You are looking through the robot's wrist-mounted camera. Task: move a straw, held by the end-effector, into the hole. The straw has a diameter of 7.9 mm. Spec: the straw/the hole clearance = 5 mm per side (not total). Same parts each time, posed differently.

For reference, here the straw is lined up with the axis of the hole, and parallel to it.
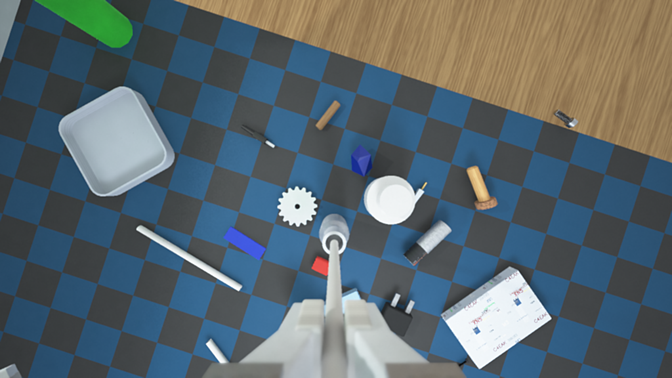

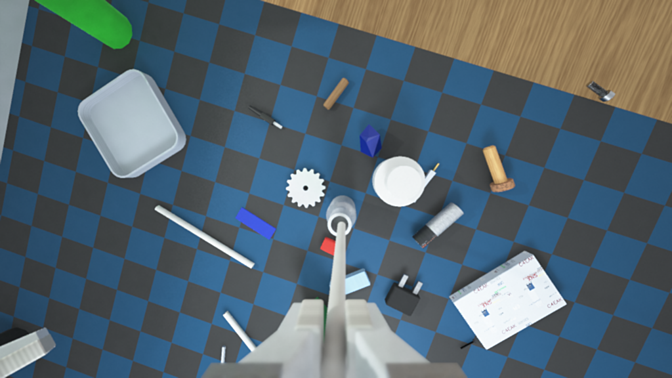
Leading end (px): (341, 225)
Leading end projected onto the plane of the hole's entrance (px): (341, 224)
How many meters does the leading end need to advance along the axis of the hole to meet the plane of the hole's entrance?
Hard to tell from nearly end-on: about 0.000 to 0.018 m. A look from the side would settle it.

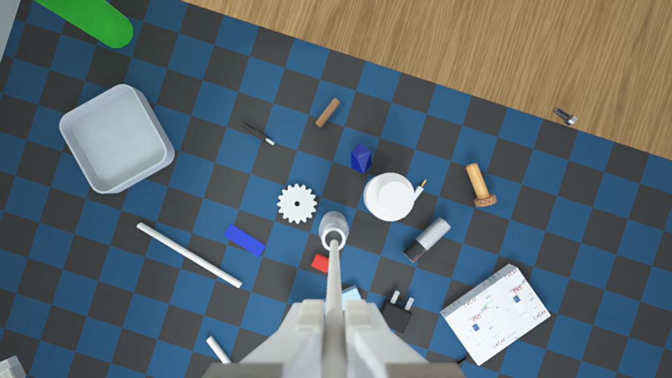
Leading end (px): (334, 243)
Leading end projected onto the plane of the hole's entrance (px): (334, 243)
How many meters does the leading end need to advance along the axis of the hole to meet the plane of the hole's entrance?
Hard to tell from nearly end-on: about 0.000 to 0.018 m. A look from the side would settle it.

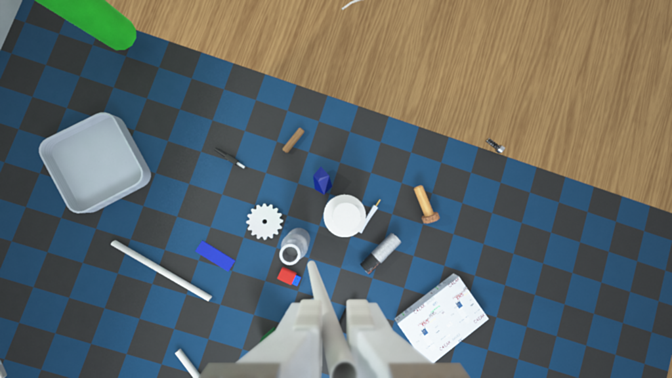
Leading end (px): (311, 264)
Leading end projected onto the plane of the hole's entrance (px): (313, 254)
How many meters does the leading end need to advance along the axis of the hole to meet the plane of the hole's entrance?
Hard to tell at this size: about 0.031 to 0.060 m. A closer look would settle it.

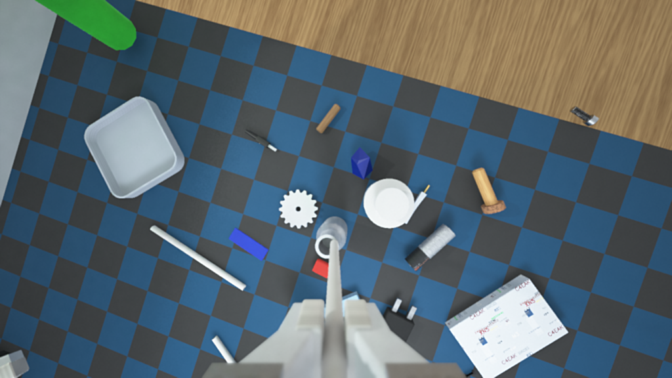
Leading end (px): (334, 243)
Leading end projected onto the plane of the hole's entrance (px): (334, 243)
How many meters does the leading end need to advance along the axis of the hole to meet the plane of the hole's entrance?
Hard to tell at this size: about 0.000 to 0.018 m. A closer look would settle it.

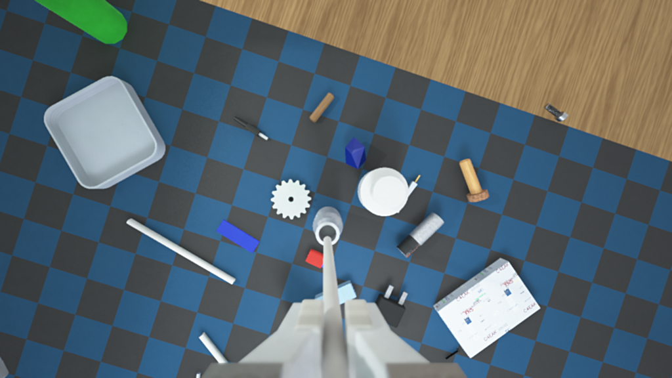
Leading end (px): (327, 240)
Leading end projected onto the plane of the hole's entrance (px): (327, 239)
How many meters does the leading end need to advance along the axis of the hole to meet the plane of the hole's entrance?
Hard to tell from nearly end-on: about 0.000 to 0.017 m. A look from the side would settle it.

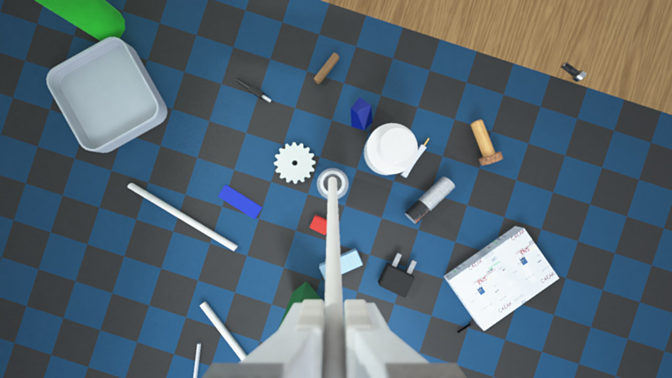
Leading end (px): (332, 180)
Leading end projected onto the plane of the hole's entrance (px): (332, 180)
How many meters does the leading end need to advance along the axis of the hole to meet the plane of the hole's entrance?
Hard to tell from nearly end-on: about 0.000 to 0.019 m. A look from the side would settle it.

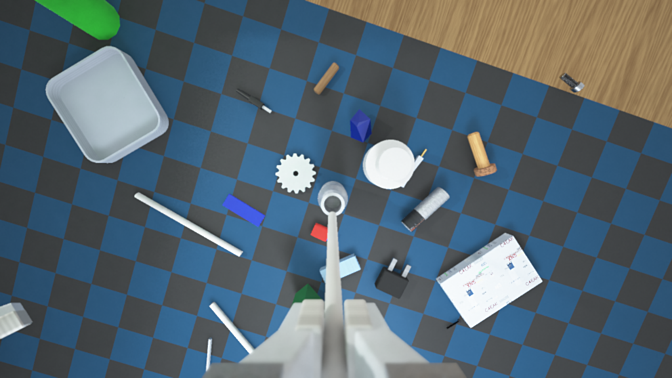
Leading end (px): (332, 215)
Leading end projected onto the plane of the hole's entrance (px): (332, 214)
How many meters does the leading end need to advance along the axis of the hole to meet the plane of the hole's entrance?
Hard to tell from nearly end-on: about 0.000 to 0.021 m. A look from the side would settle it.
